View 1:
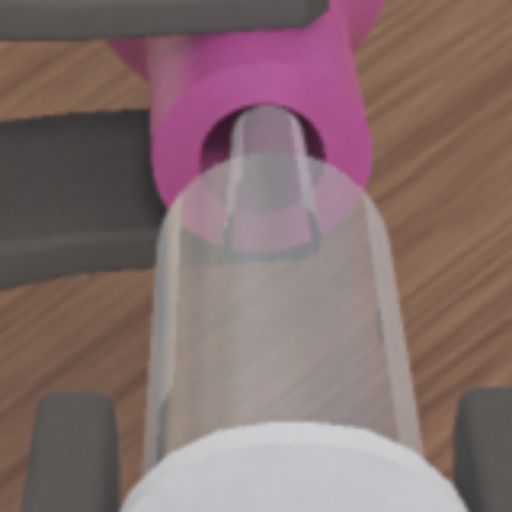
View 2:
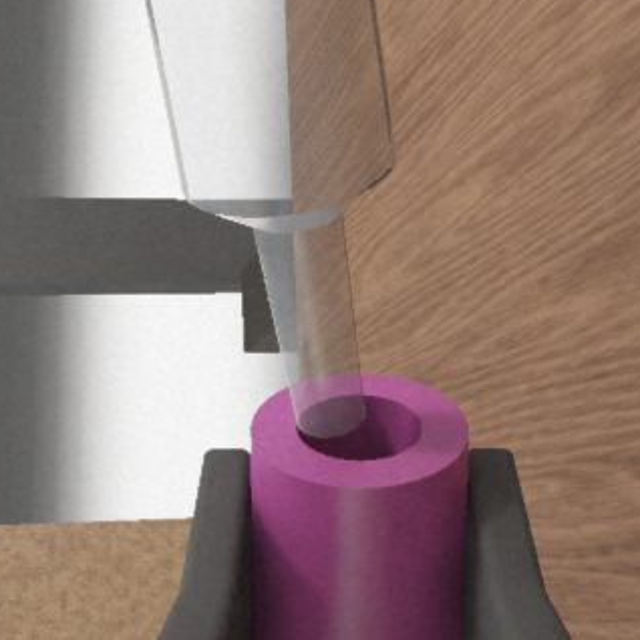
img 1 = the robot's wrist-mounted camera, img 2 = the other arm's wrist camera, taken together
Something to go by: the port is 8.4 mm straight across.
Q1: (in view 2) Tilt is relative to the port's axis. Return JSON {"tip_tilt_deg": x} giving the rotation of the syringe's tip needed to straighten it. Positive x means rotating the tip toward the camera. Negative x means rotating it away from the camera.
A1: {"tip_tilt_deg": 3}

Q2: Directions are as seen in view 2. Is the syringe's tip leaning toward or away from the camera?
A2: It's leaning away from the camera.

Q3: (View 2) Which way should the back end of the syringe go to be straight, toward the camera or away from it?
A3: Away from the camera, by 3°.

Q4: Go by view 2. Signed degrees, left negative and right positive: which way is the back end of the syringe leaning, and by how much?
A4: -8°

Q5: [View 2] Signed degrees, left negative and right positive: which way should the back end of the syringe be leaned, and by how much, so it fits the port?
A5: +8°

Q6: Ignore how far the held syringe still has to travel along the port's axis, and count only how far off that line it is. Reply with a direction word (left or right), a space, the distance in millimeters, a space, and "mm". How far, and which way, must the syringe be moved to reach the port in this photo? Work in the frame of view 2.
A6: right 1.9 mm

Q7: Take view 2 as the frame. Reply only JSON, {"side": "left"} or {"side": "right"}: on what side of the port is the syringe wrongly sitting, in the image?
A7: {"side": "left"}

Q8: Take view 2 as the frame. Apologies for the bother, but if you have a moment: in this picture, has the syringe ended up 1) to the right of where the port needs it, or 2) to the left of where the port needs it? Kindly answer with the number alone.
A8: 2
